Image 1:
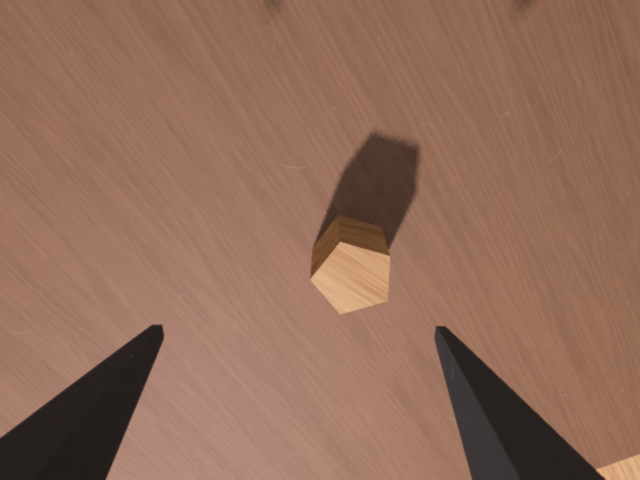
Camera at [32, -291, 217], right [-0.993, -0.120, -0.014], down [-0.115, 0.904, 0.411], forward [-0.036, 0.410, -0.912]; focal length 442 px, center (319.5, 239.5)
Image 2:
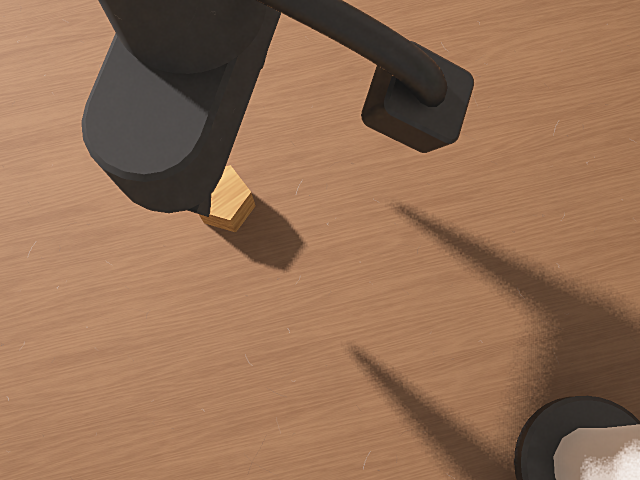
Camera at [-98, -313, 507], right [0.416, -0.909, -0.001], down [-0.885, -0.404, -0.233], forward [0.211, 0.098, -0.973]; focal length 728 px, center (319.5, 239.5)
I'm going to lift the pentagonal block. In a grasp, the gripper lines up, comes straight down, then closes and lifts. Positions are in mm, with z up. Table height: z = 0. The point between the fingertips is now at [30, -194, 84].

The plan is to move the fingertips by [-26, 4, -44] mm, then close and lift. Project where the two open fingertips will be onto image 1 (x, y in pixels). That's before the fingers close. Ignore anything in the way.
[251, 285] and [466, 286]

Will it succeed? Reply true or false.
false
